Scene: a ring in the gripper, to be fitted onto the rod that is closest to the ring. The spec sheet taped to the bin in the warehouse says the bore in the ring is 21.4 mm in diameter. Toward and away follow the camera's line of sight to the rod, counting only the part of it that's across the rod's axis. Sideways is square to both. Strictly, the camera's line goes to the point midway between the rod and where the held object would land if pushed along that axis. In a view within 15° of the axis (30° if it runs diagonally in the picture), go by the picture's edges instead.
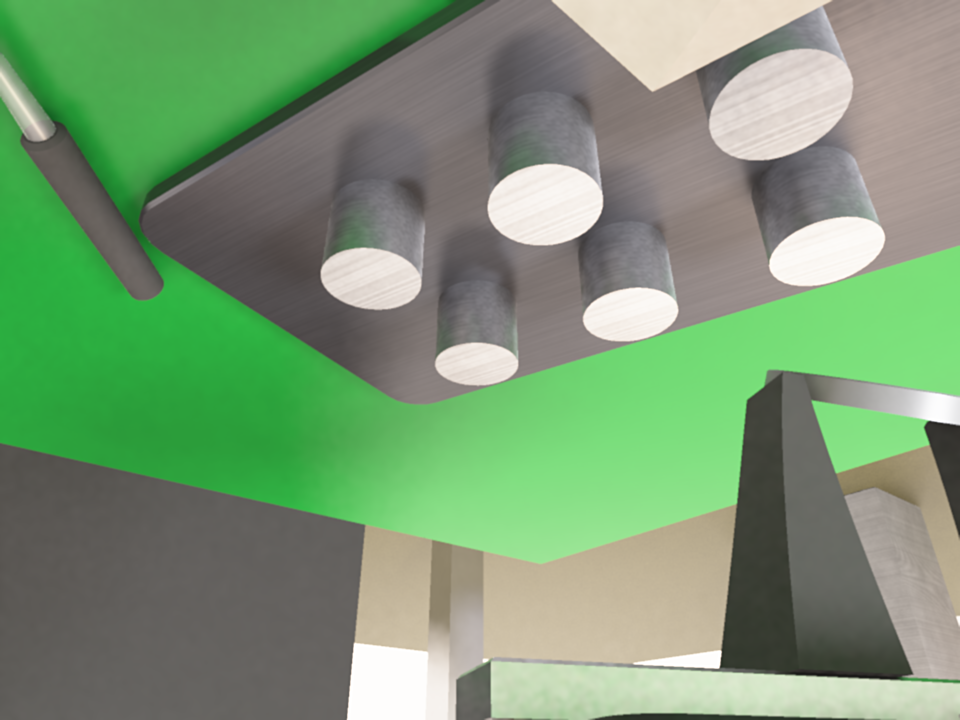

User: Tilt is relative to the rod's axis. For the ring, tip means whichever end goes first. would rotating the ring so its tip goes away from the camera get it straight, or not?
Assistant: yes
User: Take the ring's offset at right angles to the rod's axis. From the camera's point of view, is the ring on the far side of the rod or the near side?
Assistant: The near side
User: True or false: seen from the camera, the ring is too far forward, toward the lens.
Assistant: True
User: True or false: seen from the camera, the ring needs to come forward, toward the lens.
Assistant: False
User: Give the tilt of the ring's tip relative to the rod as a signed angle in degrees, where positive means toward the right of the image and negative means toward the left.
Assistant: +25°
